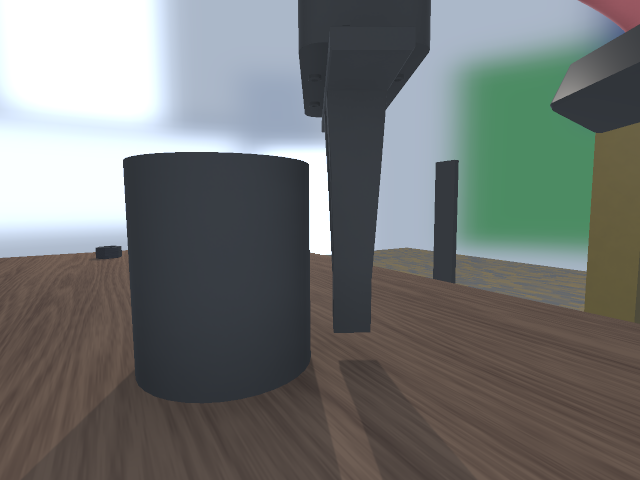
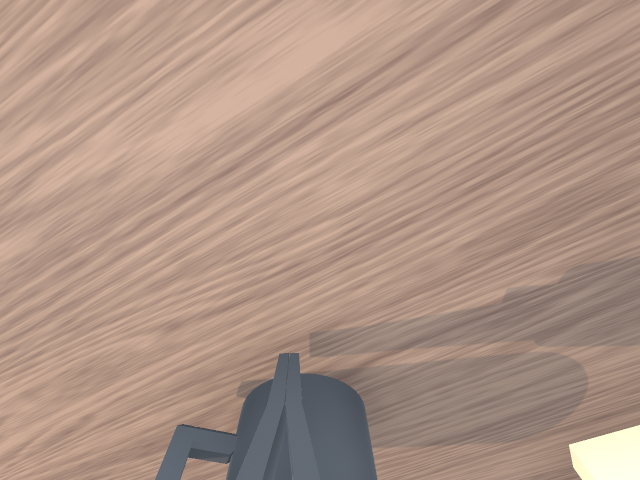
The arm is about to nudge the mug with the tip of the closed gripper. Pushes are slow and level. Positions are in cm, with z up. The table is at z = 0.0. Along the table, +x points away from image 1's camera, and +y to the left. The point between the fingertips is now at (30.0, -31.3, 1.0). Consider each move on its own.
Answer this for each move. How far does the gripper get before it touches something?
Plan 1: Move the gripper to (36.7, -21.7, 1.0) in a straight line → About 1.2 cm
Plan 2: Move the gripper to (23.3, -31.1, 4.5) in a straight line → All the way
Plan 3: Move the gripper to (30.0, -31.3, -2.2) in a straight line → About 1.0 cm
